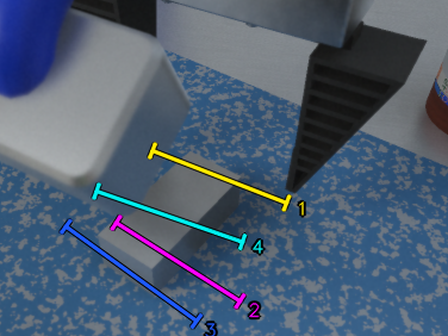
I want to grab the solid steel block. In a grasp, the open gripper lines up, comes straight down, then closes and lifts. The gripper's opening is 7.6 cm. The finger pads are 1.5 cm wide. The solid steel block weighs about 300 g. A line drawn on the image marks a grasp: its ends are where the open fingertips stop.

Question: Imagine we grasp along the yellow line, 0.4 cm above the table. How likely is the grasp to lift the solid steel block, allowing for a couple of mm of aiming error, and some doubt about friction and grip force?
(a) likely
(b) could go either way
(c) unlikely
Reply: c
